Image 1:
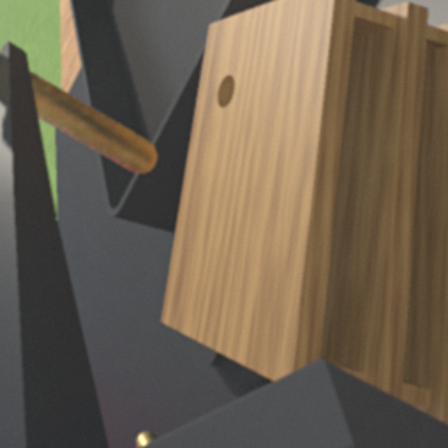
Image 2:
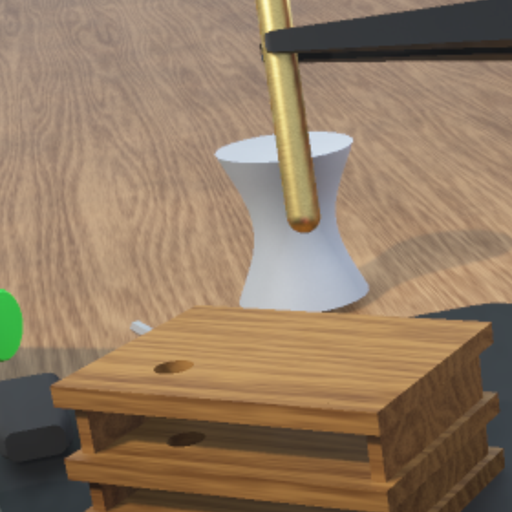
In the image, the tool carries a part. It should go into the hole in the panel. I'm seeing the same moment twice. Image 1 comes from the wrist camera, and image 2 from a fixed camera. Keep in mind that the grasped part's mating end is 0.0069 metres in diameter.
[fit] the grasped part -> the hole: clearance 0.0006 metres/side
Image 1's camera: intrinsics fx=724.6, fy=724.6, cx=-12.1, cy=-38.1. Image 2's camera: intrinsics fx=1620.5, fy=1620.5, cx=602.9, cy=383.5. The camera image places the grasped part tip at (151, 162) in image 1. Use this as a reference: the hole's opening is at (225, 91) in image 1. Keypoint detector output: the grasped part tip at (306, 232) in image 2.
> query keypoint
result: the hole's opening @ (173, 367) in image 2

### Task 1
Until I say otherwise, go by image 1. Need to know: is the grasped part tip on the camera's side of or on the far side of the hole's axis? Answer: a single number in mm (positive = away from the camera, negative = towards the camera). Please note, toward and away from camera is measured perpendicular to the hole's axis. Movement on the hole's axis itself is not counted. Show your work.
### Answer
Image 1: tip at (151, 162), hole at (225, 91)
Image 2: tip at (306, 232), hole at (173, 367)
Let g be the gap along the axis, d the offset away from image 1's camera, and s the offset downward in image 1
s ≈ 19.5 mm
In image 1 it looks 10.2 mm out along the axis: 0.9 g + 0.44 d - 0.03 s = 10.2
In image 2 it looks 30.7 mm across the axis (right is positive): -0.73 d + 0.69 s = 30.7
Solving: g = 23.5 mm, d = -23.6 mm
Answer: -23.6
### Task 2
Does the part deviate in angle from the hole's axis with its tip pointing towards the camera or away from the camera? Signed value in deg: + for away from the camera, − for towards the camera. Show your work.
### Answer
If it were straight, the part would be seen about 68° from end-on
It's seen about 53° from end-on
Its rear end leans 68 - 53 = 15° towards the camera, so its tip points away from the camera
Answer: 15
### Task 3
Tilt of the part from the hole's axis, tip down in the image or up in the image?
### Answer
Down
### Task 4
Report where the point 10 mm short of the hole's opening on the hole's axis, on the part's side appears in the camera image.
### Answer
(187, 80)
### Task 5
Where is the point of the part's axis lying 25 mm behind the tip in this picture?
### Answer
(56, 107)
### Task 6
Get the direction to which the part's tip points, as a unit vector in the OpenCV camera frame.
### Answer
[0.80, 0.51, 0.31]
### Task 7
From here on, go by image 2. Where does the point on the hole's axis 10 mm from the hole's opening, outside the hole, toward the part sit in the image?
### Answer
(165, 321)
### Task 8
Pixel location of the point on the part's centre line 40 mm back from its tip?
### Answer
(278, 40)
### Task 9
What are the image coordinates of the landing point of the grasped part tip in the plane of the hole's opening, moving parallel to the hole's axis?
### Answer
(320, 341)
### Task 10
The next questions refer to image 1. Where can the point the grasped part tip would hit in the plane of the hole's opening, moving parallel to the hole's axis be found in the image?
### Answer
(258, 192)
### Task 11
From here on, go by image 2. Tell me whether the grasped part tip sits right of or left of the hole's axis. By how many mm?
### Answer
Right, 30.6 mm
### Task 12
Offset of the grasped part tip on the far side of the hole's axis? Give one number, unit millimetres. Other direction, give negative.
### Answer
3.7
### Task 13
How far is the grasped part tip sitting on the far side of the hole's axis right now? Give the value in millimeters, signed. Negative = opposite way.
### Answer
3.7
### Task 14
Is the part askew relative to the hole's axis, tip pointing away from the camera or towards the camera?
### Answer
Towards
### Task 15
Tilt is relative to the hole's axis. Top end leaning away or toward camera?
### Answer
away
